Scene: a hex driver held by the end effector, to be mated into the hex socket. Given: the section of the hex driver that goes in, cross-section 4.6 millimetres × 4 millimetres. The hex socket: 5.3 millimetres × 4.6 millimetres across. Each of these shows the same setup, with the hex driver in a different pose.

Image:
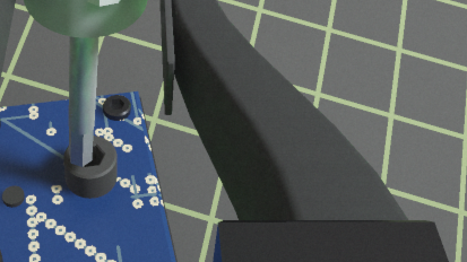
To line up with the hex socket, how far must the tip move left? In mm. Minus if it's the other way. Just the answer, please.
-1.9
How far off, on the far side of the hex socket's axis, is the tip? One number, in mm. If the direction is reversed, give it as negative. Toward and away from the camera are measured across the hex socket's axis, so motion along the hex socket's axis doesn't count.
-2.1
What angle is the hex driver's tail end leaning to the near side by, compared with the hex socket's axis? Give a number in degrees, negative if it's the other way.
+3

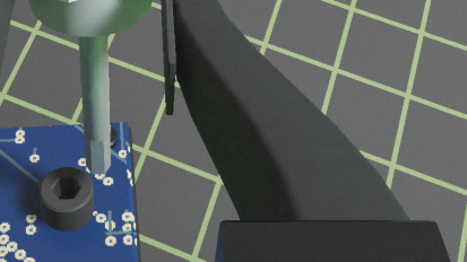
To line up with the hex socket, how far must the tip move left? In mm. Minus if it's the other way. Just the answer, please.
+6.2
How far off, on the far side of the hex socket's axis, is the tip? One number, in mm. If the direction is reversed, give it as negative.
0.0
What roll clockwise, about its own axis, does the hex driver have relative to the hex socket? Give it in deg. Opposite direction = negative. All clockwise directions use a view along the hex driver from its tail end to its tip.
+2
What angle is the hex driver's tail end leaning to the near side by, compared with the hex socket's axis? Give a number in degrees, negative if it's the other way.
0
